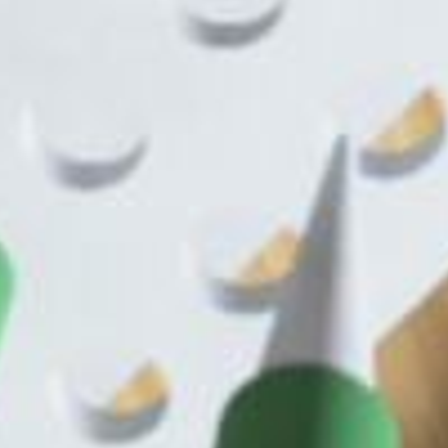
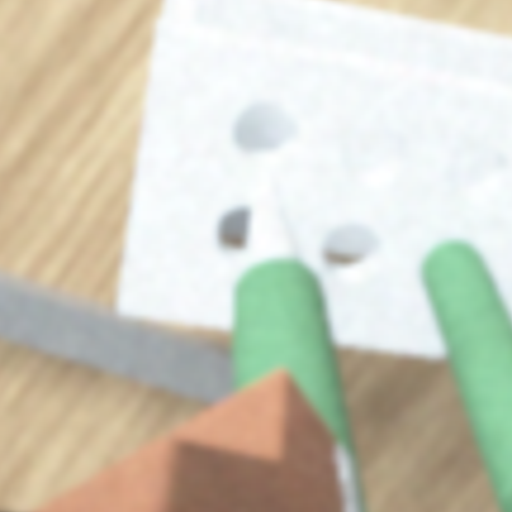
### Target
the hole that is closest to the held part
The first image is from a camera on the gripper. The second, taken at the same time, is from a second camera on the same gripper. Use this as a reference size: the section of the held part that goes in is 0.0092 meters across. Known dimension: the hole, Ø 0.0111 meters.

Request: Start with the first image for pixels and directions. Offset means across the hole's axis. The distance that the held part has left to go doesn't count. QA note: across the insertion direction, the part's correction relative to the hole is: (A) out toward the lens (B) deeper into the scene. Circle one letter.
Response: B

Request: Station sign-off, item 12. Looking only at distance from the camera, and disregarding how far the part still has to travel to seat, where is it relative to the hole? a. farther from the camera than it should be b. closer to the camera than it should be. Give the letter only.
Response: b

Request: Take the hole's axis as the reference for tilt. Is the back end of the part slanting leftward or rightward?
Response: It slants leftward.

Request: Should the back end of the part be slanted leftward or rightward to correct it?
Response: It should be slanted rightward.
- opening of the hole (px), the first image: [384, 123]
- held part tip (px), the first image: [344, 143]
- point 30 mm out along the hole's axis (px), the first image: [382, 302]
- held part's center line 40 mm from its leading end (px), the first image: [309, 414]
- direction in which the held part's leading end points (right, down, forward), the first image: [0.03, -0.36, 0.93]
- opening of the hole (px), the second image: [265, 133]
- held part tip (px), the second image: [264, 175]
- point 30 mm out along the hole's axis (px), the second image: [270, 197]
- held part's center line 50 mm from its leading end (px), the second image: [281, 324]
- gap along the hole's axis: 0.88 cm
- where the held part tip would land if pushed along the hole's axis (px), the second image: [263, 157]
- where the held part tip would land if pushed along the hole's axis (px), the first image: [346, 97]

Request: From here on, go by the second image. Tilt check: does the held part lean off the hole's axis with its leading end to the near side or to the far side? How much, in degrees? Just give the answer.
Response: near side, 2°

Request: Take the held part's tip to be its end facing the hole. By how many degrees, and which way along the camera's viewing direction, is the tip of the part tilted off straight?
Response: 2° toward the camera
